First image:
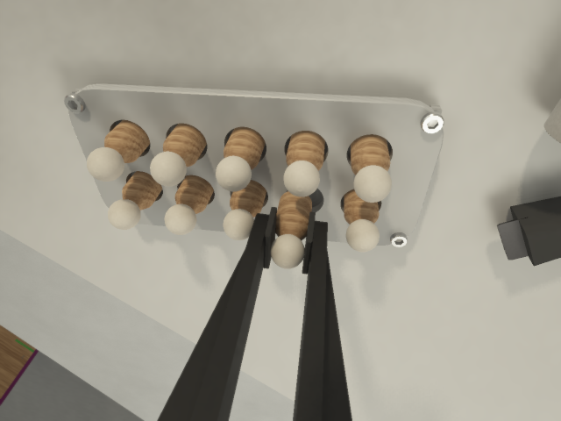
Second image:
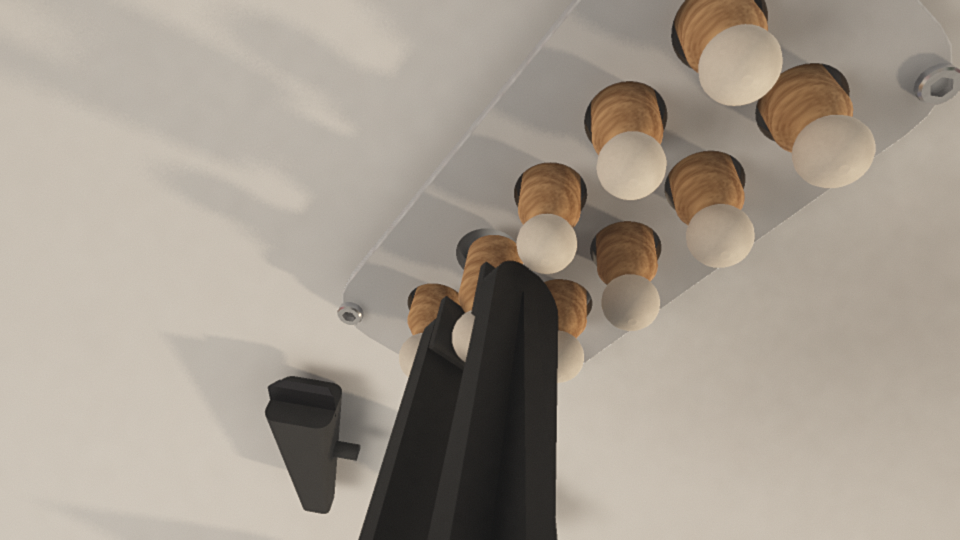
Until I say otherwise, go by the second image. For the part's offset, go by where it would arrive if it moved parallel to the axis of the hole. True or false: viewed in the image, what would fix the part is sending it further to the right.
False
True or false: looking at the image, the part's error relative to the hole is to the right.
True
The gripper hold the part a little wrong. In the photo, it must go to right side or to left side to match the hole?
Left side
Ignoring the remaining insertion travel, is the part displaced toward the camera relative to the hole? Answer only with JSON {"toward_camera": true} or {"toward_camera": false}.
{"toward_camera": true}
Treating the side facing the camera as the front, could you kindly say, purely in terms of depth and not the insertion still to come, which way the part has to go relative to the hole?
Toward the back
